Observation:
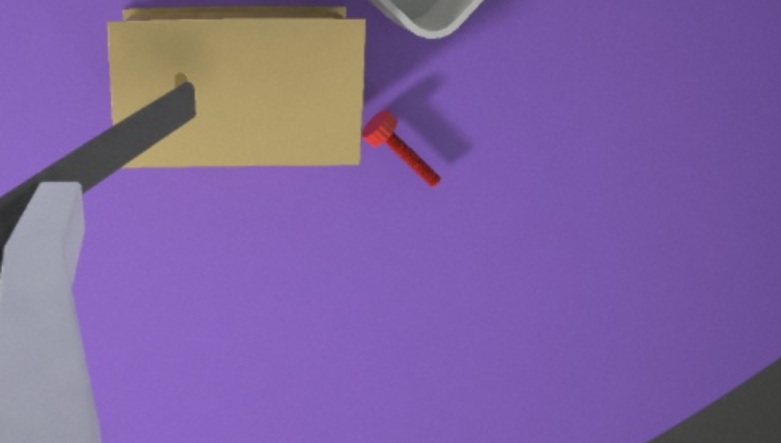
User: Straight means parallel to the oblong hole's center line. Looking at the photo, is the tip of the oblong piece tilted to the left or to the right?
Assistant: To the right.
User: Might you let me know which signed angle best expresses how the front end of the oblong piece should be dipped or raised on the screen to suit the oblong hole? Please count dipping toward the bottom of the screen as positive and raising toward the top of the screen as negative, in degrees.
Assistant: +9°
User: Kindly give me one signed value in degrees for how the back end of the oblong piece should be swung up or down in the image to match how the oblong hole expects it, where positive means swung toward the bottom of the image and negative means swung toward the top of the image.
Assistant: -9°
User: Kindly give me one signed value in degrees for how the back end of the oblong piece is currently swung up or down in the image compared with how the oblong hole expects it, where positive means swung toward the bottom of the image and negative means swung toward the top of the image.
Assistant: +9°
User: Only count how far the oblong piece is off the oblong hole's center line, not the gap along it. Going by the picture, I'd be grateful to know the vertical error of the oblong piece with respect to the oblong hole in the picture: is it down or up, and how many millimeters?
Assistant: Up, 3.5 mm
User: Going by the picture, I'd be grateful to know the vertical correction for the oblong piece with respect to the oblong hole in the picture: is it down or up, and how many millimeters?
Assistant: Down, 3.5 mm
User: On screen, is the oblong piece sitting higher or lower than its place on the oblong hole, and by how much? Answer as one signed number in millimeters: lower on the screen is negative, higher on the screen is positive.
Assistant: +3.5 mm
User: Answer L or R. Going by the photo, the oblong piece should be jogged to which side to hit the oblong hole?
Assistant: L
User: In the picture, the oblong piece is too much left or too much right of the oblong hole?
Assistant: Too much right
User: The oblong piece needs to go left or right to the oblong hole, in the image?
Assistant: Left
